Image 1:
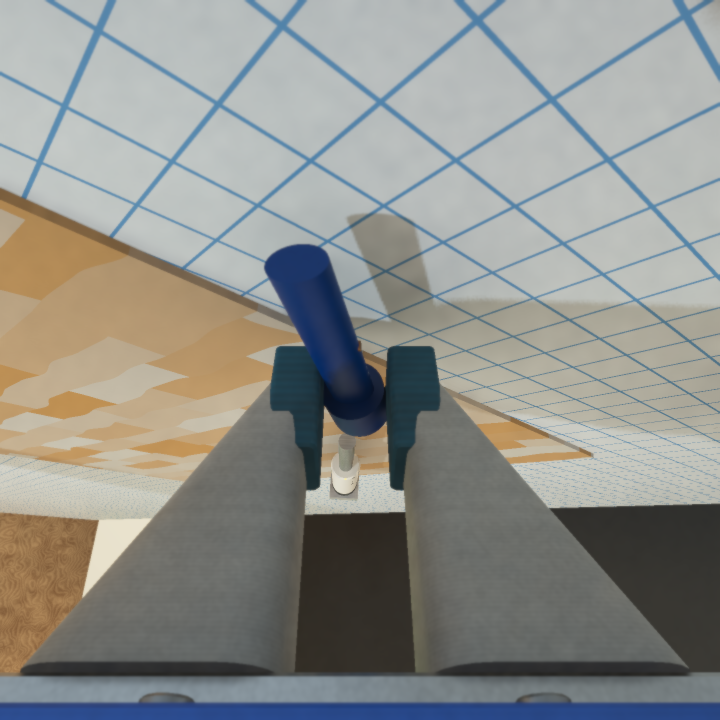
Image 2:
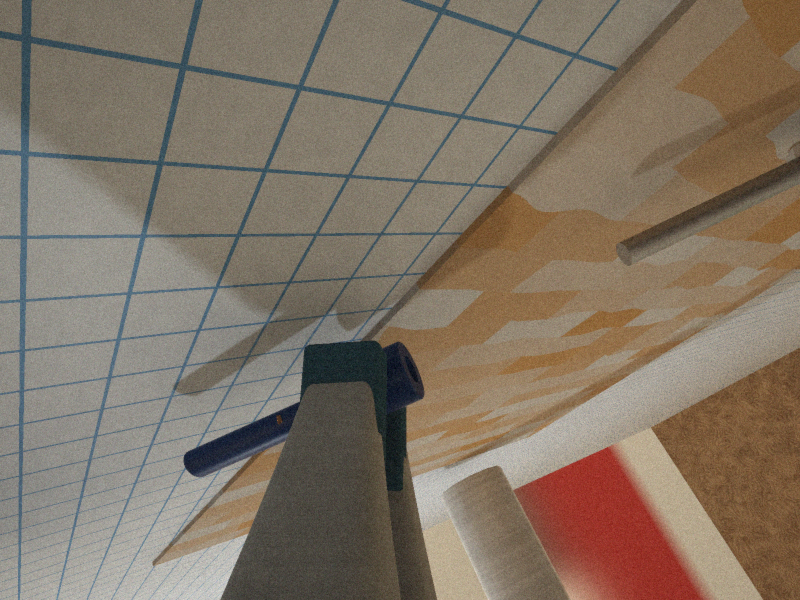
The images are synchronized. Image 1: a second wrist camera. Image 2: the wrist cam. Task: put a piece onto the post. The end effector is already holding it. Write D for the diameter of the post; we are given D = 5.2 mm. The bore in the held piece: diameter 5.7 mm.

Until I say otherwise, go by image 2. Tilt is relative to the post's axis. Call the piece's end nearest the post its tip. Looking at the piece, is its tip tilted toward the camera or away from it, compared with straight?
toward
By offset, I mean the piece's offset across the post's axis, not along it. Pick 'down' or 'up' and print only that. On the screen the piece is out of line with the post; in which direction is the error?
down
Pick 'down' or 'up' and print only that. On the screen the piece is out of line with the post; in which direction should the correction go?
up
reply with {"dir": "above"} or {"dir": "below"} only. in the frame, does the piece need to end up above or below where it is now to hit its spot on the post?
{"dir": "above"}
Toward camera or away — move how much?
3.2 mm away from the camera.
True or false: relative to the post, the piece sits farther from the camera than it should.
False
